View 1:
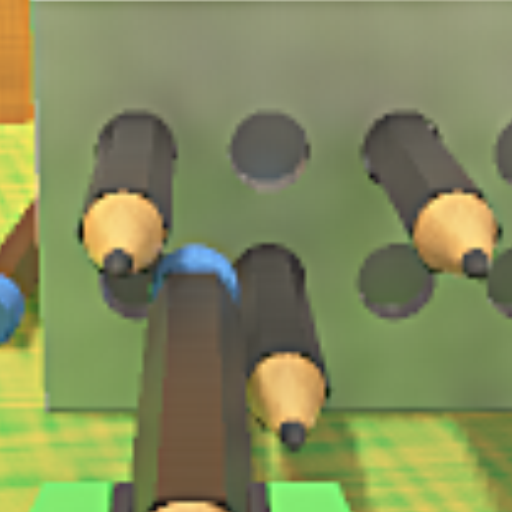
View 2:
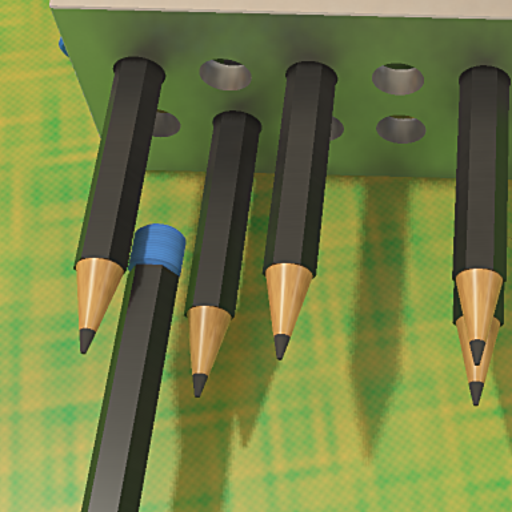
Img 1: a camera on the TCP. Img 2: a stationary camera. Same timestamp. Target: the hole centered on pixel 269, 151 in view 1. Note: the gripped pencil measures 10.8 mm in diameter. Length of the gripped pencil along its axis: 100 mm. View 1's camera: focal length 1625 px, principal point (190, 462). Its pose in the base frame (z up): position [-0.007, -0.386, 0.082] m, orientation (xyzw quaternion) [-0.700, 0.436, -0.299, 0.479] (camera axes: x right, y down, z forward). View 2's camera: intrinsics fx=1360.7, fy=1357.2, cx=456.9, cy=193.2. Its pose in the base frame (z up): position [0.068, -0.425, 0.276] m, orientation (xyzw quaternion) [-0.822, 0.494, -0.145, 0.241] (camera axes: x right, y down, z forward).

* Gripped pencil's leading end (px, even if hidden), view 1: (194, 287)
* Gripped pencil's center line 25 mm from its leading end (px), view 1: (193, 345)
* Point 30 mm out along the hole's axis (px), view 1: (280, 196)
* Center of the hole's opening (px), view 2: (225, 74)
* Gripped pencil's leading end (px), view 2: (161, 234)
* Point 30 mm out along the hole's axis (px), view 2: (207, 189)
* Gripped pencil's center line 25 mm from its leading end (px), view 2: (141, 340)
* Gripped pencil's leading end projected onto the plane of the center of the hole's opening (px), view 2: (184, 101)
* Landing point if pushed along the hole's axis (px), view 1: (194, 223)
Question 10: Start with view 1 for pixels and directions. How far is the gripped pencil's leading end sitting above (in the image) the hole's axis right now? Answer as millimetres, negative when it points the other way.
-10
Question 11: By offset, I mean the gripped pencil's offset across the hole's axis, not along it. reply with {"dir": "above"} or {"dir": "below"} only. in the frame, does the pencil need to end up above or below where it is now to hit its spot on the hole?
{"dir": "above"}
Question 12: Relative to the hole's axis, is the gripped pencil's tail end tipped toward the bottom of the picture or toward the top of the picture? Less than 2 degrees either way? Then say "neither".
neither
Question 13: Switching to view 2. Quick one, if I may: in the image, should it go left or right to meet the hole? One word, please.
right
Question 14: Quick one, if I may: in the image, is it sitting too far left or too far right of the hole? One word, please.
left
